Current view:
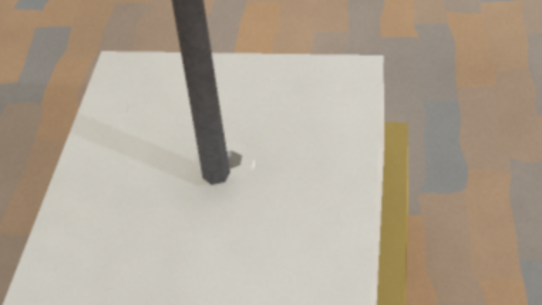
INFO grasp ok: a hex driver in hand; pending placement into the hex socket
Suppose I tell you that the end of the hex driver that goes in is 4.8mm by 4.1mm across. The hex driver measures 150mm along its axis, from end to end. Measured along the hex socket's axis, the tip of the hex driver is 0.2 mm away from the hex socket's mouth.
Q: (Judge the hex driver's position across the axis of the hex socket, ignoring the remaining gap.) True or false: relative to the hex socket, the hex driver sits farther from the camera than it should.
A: False
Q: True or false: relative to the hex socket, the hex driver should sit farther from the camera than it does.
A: True
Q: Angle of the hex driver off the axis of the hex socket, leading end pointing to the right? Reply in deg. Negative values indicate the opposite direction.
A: 1
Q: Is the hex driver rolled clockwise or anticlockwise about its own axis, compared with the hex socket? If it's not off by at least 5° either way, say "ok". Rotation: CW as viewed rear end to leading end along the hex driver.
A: Clockwise
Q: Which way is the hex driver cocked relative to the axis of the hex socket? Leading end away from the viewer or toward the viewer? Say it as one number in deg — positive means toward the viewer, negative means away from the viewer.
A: 0
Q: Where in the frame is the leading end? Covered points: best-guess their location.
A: [216, 176]
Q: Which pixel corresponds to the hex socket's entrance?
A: [228, 160]
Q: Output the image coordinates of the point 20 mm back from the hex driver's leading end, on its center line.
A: [201, 83]
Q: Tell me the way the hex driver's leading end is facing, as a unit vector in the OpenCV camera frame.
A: [0.07, 0.82, 0.57]
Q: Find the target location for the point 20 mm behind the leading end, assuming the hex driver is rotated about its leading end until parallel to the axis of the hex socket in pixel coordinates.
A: [204, 83]
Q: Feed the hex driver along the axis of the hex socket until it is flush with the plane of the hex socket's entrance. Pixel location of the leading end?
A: [216, 177]
